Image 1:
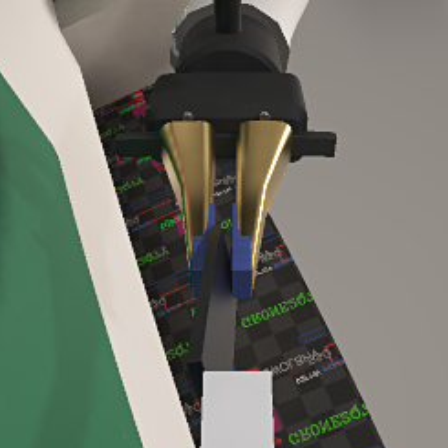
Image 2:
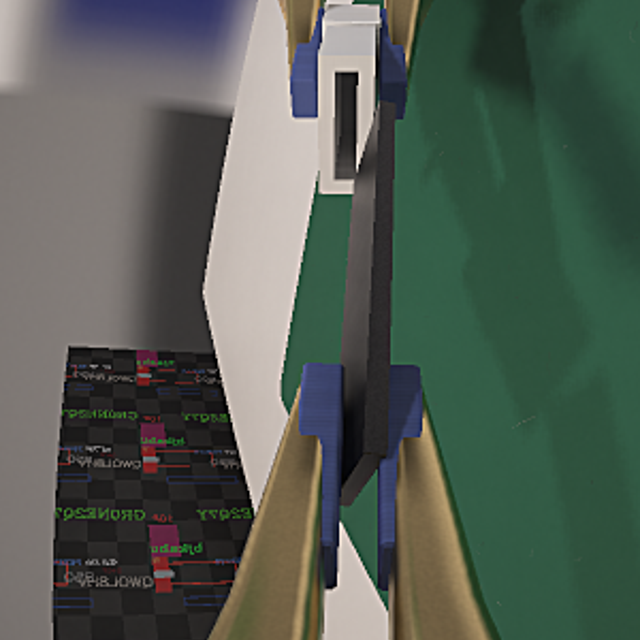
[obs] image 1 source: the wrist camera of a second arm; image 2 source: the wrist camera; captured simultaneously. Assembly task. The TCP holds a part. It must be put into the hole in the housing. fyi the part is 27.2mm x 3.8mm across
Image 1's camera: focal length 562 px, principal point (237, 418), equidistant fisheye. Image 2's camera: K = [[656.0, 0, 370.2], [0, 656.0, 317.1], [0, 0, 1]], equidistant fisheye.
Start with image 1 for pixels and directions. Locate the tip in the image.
(208, 407)
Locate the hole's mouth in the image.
(237, 418)
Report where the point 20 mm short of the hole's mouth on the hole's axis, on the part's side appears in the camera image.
(237, 348)
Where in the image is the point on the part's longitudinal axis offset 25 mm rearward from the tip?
(214, 348)
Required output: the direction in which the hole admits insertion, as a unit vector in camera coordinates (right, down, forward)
[0.00, 0.86, -0.51]
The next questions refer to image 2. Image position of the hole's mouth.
(345, 127)
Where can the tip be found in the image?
(373, 143)
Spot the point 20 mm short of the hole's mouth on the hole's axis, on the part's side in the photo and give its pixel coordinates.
(342, 159)
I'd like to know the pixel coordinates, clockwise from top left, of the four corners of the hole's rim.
(334, 71), (358, 71), (356, 180), (334, 179)
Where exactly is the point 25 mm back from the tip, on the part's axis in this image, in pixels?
(369, 219)
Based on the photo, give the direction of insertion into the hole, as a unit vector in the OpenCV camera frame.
[0.00, -0.60, 0.80]
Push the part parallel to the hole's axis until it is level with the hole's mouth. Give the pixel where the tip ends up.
(373, 137)
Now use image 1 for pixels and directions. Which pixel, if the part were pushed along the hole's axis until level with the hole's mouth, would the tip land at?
(207, 423)
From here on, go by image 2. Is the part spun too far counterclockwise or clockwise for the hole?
Clockwise
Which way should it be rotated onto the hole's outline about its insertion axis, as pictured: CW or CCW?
CCW
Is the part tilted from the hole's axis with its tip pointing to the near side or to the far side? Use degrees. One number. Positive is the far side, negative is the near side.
-19
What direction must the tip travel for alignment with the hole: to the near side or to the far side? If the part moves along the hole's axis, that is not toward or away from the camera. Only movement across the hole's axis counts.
near side
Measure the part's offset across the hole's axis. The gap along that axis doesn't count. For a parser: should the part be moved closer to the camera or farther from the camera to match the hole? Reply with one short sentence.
It should be moved closer to the camera.
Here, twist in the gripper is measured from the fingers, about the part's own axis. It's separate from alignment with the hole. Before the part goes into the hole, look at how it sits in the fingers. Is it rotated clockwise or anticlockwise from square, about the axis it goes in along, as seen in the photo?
It's rotated clockwise from square.
